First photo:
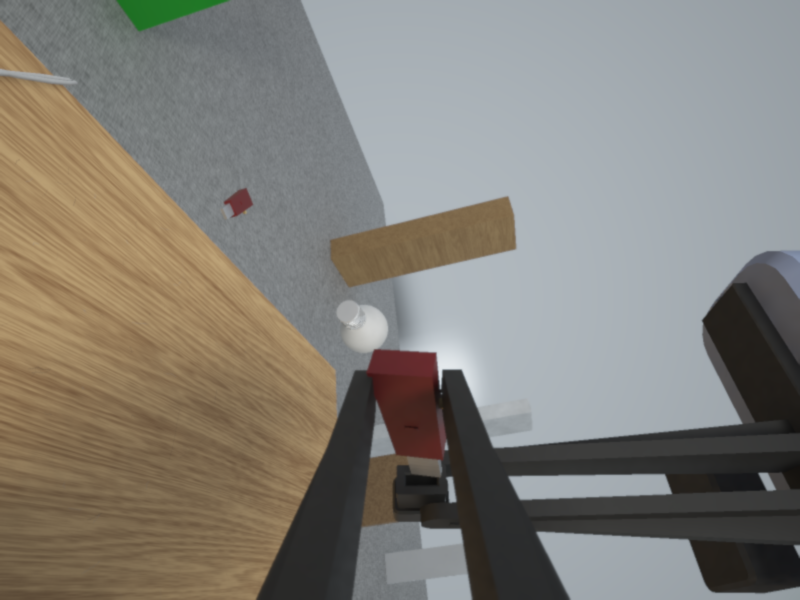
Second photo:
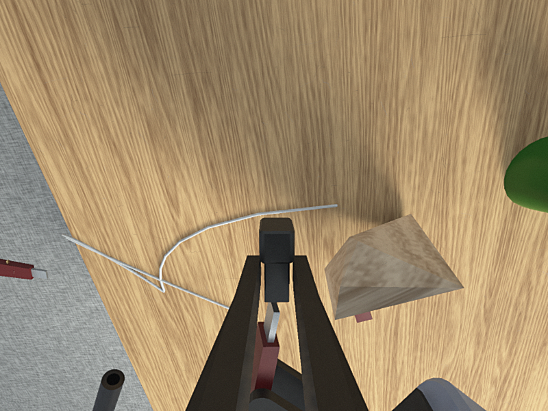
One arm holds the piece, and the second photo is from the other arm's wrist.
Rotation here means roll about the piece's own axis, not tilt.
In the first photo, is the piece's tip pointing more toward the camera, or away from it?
away
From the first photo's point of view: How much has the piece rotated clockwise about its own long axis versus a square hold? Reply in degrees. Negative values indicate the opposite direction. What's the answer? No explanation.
12
